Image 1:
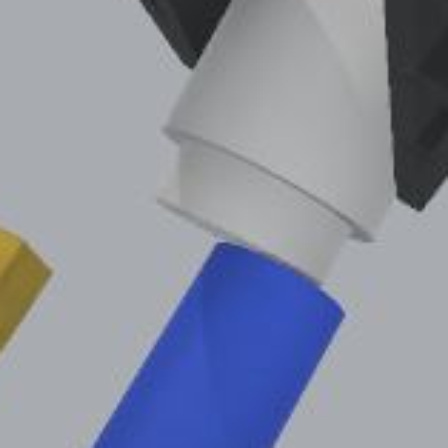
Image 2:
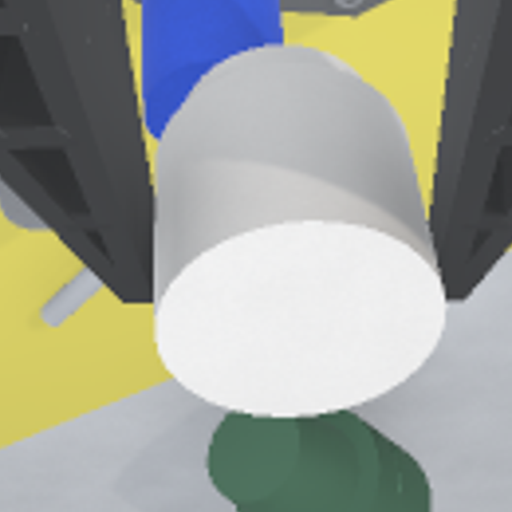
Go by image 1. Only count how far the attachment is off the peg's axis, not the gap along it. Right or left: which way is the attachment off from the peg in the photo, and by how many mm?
Left, 7.9 mm
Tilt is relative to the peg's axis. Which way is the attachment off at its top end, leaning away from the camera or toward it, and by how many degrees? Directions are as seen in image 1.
Toward the camera, 10°
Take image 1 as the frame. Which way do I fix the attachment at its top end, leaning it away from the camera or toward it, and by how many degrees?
Away from the camera, 10°
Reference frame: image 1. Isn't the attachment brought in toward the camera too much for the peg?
No
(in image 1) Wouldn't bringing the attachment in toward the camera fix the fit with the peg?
Yes
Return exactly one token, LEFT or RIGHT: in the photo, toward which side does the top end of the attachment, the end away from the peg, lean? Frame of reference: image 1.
LEFT
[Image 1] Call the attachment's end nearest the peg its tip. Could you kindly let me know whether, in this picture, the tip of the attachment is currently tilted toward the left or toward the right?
The tip is tilted toward the right.
